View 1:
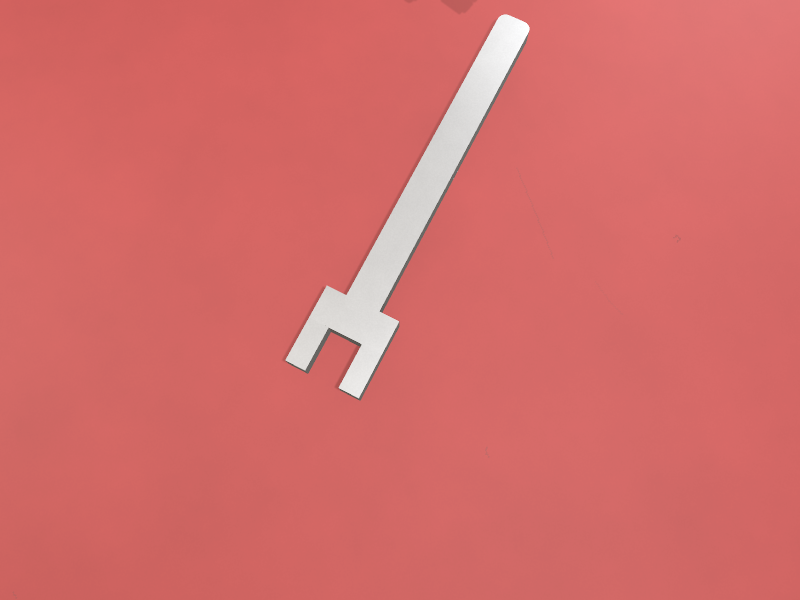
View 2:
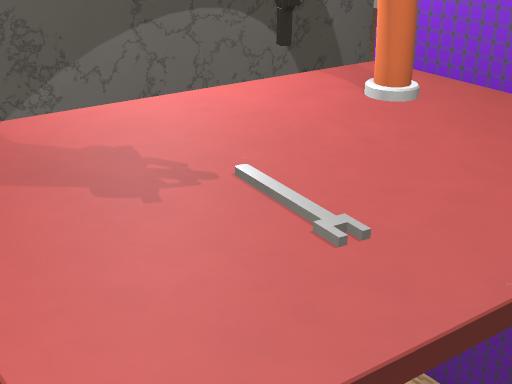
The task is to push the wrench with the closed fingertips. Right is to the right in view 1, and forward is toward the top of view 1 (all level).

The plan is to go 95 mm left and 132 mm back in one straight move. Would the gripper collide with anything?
No
